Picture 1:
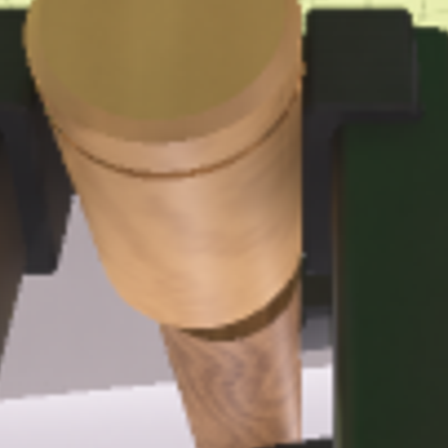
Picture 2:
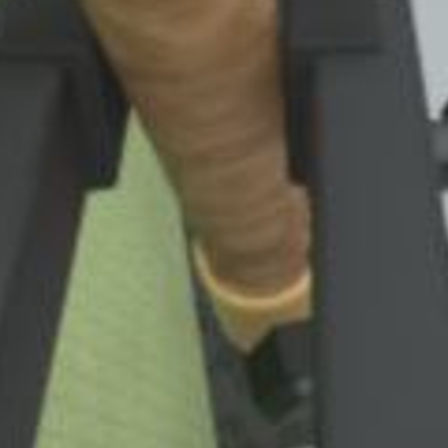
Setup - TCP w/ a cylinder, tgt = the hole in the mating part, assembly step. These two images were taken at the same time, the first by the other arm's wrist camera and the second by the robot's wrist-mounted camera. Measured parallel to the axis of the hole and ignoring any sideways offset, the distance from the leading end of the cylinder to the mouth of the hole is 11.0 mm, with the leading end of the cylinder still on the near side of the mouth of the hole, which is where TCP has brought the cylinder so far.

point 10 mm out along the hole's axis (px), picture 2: x=255, y=224
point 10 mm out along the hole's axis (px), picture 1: x=208, y=267
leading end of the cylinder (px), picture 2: x=254, y=232
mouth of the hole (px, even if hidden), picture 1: x=201, y=230
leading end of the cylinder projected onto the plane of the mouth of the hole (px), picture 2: x=259, y=252
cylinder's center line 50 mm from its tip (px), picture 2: x=214, y=100
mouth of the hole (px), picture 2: x=259, y=243

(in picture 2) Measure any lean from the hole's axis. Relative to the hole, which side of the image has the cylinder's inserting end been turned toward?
Right

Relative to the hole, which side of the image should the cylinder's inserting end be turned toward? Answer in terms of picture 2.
Left
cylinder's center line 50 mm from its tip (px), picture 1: x=241, y=391
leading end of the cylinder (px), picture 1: x=223, y=267
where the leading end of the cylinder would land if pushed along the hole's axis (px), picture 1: x=216, y=226

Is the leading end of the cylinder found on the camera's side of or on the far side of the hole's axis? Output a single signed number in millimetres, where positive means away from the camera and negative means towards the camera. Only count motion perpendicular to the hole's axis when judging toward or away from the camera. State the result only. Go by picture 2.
-1.6

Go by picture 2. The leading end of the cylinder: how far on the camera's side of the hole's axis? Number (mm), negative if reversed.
1.6
